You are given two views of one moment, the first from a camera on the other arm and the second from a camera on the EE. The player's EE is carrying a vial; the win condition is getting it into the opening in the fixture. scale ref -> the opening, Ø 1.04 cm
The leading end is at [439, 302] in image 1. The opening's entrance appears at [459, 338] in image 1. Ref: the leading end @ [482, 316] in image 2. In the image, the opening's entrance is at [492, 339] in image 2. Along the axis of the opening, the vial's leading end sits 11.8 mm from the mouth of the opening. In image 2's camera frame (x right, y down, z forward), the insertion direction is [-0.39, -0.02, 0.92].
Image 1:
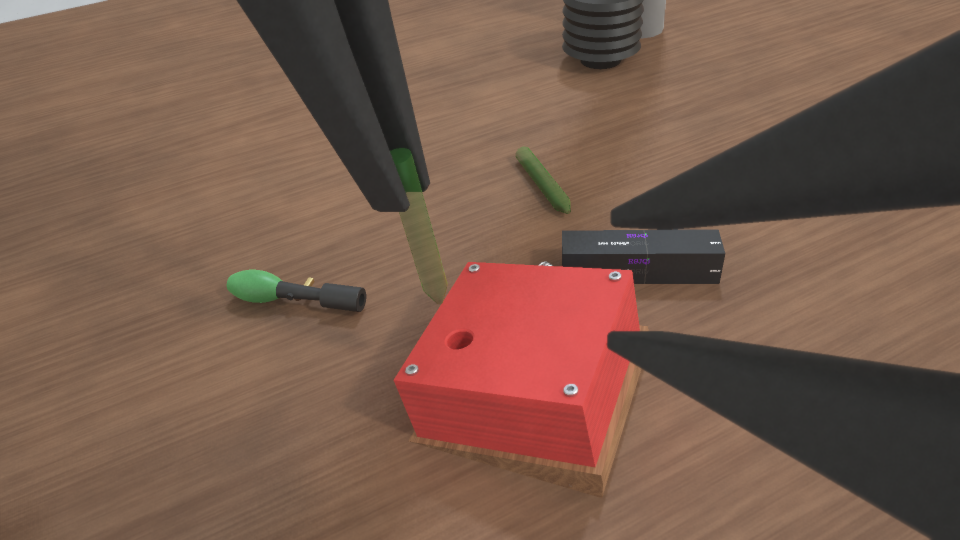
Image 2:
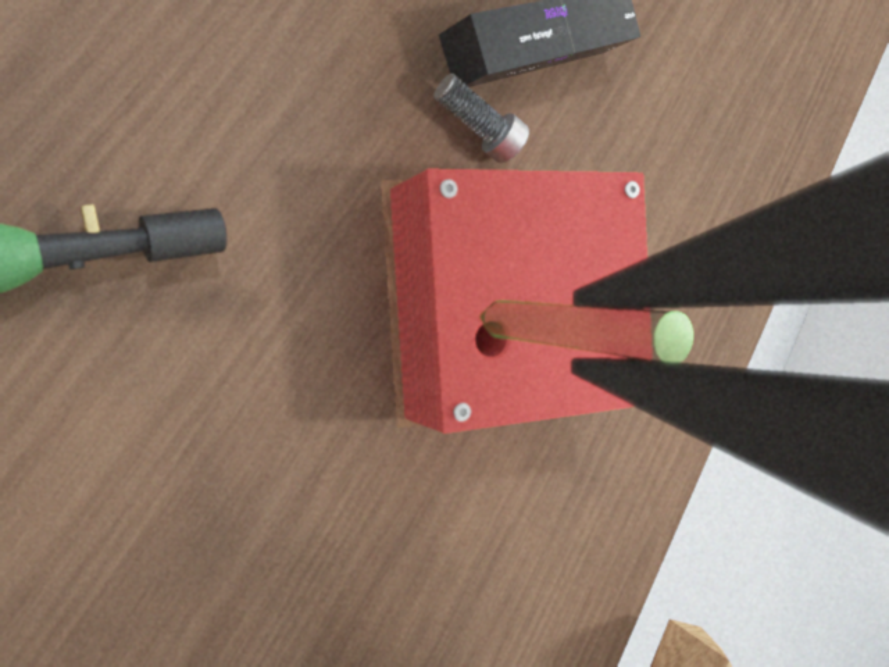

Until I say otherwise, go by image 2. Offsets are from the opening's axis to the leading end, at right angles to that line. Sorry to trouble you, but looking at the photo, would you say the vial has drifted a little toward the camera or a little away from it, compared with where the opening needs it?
toward
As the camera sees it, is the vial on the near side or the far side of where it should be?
the near side
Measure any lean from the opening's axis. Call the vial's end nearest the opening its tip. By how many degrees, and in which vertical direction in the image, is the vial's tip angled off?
3° up
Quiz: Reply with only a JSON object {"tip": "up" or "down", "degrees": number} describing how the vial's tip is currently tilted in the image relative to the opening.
{"tip": "up", "degrees": 3}
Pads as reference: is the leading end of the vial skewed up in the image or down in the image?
Up
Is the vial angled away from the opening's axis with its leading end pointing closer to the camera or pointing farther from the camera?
Closer
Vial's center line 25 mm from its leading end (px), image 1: [425, 254]
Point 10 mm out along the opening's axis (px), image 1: [452, 319]
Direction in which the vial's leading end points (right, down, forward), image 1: [0.17, 0.73, 0.66]
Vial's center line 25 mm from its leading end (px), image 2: [537, 322]
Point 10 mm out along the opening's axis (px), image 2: [508, 340]
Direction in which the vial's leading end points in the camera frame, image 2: [-0.47, -0.08, 0.88]
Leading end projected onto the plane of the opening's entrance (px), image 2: [464, 316]
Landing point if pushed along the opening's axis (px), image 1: [447, 325]
